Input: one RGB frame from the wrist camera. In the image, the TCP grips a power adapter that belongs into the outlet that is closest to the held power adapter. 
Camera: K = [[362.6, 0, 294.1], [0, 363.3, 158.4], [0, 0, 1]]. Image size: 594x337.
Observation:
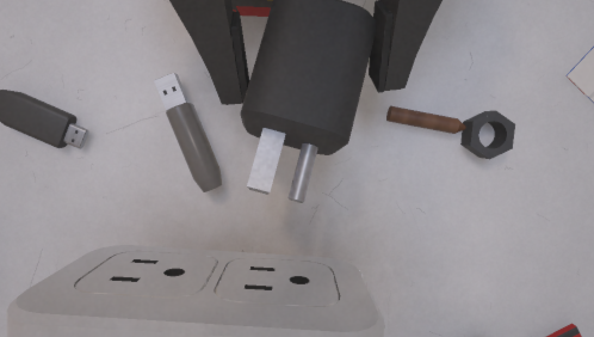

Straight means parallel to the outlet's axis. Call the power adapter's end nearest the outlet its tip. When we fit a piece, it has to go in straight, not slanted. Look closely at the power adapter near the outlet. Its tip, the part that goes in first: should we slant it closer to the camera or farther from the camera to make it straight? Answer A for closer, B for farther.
B
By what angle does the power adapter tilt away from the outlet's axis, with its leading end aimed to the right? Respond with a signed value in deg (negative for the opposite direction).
-11
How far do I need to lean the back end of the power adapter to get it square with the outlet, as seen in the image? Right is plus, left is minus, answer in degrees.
-11°
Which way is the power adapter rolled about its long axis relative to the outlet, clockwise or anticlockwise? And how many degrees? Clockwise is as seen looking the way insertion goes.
Anticlockwise, 3°
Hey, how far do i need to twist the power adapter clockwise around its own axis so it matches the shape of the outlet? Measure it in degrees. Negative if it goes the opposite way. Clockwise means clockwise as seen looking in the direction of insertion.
3
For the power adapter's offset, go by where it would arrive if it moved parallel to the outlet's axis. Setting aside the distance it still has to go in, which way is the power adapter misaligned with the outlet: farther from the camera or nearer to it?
Farther
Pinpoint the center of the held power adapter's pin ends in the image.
[275, 196]
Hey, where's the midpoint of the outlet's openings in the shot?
[278, 278]
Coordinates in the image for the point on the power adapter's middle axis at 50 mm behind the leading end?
[318, 36]
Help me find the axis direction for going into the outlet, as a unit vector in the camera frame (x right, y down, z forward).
[-0.07, 0.99, 0.08]
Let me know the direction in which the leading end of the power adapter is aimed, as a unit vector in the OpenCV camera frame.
[-0.25, 0.96, -0.14]
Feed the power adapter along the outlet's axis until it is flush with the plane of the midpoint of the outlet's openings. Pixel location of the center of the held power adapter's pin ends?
[270, 274]
